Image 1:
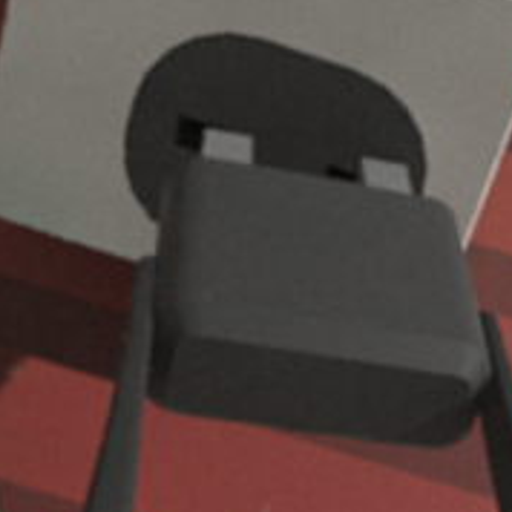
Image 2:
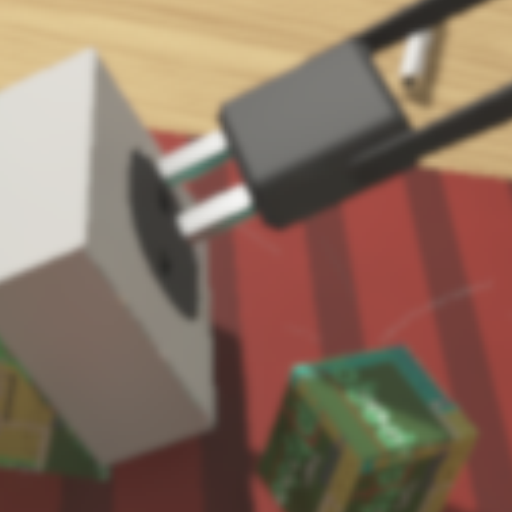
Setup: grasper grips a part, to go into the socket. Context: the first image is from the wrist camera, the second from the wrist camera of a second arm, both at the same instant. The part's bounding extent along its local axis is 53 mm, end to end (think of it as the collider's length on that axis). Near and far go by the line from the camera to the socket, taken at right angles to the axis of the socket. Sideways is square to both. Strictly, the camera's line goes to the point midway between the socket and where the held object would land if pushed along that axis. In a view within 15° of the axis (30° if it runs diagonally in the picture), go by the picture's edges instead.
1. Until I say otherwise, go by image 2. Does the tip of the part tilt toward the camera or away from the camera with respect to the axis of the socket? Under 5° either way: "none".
Toward
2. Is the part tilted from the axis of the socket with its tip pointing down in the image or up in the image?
Down
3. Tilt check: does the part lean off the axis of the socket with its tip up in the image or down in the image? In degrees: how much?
Down, 3°
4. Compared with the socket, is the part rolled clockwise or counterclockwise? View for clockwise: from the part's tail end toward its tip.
Counterclockwise
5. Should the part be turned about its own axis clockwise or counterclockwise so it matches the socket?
Clockwise
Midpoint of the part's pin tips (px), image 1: (304, 158)
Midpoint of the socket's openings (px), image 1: (274, 164)
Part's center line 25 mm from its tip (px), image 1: (310, 254)
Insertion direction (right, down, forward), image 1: [0.07, -0.45, 0.89]
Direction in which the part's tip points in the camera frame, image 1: [-0.09, -0.55, 0.83]
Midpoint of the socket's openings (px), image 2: (165, 233)
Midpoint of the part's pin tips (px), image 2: (172, 203)
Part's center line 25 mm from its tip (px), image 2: (274, 154)
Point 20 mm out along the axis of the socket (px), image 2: (246, 200)
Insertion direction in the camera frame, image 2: [-0.85, 0.34, 0.39]
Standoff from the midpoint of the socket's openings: 4.0 mm
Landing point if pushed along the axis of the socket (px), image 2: (156, 210)
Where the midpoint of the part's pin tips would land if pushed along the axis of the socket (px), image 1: (308, 148)
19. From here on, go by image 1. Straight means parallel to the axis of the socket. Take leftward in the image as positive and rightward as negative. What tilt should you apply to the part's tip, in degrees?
-11°
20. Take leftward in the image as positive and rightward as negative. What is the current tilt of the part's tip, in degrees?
11°
